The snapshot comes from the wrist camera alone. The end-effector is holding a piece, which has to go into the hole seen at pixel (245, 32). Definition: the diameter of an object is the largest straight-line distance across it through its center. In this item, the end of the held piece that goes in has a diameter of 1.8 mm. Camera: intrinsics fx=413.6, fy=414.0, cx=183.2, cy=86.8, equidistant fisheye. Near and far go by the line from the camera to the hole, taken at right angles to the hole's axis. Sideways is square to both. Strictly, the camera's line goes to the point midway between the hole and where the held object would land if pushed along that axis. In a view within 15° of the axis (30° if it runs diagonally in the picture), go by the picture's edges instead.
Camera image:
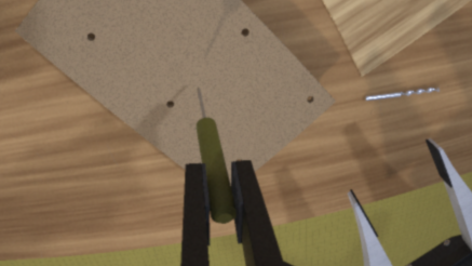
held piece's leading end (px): (198, 87)
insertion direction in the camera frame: [-0.04, -0.40, 0.92]
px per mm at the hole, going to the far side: 1.8
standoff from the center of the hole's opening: 13.0 mm
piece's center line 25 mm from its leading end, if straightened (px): (202, 108)
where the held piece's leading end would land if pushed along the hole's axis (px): (196, 77)
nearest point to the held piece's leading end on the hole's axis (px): (250, 39)
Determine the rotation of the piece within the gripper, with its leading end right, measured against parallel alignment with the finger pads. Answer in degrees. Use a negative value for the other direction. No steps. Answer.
-3.2
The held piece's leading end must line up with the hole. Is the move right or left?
right
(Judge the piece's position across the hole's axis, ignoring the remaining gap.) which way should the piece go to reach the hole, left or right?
right
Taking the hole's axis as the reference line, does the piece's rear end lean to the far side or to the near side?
far side
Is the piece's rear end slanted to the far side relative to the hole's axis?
yes
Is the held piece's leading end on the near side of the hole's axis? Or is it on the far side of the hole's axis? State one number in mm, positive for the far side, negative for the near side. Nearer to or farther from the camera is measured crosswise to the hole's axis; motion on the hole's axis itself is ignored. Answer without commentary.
14.6
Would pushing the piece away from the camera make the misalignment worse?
Yes
